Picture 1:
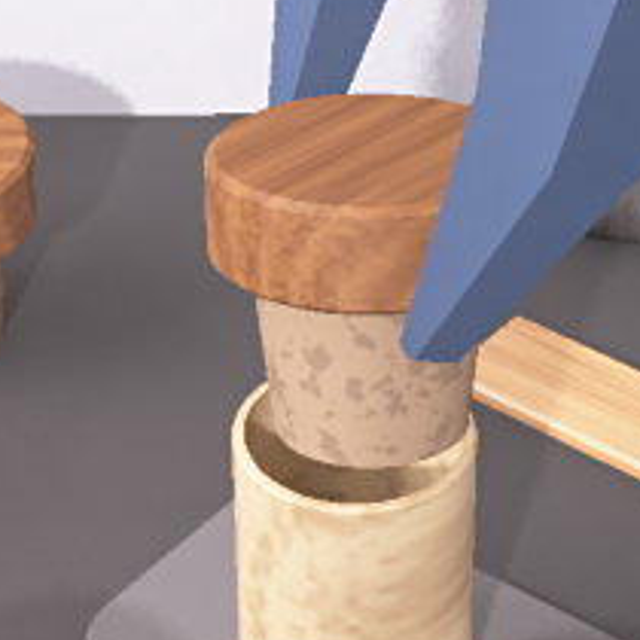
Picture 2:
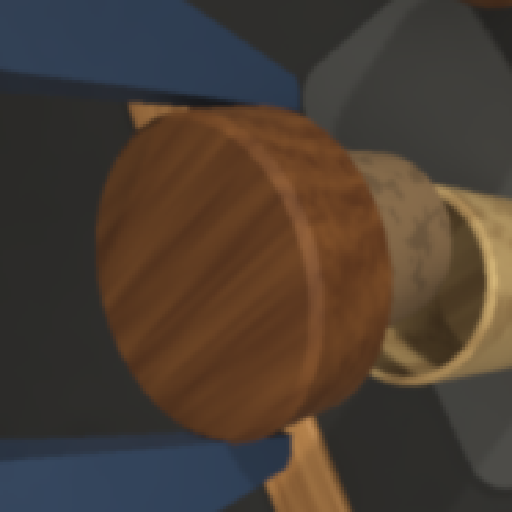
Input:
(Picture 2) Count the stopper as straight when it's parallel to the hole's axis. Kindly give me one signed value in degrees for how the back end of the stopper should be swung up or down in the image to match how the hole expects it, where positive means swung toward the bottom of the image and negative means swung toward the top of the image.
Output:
-11°
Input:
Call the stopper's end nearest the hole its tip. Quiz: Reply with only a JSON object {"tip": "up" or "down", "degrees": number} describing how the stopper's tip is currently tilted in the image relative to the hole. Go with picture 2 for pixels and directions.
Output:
{"tip": "up", "degrees": 11}
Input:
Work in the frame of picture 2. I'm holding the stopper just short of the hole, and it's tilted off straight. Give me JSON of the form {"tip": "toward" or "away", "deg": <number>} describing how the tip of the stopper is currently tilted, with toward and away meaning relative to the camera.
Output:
{"tip": "toward", "deg": 4}
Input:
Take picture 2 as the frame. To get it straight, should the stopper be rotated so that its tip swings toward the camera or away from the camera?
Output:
Away from the camera
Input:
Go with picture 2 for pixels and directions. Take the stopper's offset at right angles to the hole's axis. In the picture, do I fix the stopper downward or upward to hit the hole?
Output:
Fix it downward in the picture.
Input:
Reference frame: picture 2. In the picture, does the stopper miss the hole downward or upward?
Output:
It misses upward in the picture.
